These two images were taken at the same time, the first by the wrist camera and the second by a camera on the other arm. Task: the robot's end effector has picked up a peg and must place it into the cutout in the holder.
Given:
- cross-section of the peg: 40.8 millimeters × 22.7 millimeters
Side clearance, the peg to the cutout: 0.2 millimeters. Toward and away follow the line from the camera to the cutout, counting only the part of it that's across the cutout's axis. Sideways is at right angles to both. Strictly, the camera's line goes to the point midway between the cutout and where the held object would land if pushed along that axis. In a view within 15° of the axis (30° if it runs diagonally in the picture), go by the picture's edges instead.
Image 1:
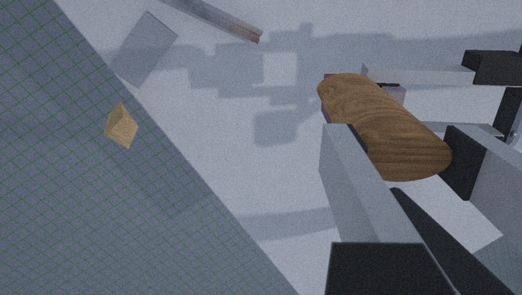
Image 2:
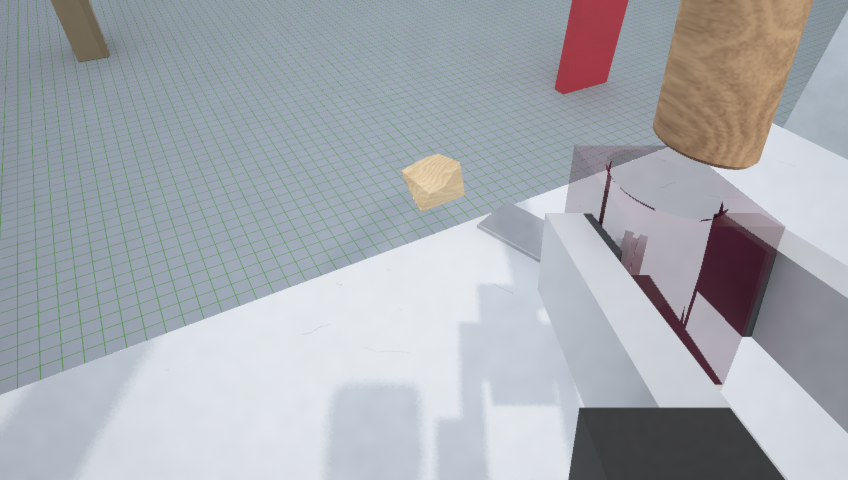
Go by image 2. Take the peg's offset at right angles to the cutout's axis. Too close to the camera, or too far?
Too far.
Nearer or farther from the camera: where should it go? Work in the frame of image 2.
nearer
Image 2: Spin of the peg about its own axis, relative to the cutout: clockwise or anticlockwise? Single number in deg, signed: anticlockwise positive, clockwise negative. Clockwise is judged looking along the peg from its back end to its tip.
-0.6
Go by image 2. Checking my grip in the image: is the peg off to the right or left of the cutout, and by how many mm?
Right, 6.7 mm
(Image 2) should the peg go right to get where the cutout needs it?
no
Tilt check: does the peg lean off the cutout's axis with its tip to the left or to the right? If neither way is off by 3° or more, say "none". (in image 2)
none
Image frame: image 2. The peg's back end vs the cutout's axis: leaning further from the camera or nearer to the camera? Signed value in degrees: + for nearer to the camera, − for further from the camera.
0.0
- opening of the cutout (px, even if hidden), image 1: (367, 111)
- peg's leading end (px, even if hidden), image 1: (345, 88)
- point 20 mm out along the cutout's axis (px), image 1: (376, 121)
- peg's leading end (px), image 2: (700, 143)
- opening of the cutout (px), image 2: (662, 179)
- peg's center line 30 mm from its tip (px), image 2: (732, 27)
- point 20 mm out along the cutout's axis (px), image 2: (682, 98)
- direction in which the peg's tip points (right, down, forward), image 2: [0.00, 0.87, 0.50]
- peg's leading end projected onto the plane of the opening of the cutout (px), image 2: (698, 153)
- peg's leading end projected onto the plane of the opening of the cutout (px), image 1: (345, 87)
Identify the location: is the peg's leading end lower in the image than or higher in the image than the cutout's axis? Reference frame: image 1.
higher
